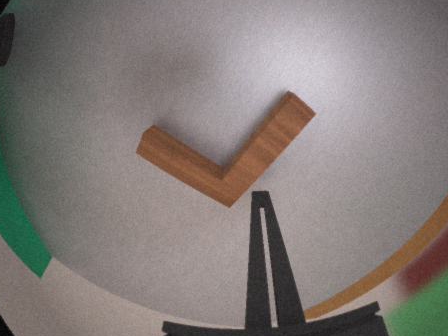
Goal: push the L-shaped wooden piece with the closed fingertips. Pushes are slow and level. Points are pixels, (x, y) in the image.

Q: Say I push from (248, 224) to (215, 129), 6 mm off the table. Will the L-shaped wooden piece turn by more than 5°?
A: Yes
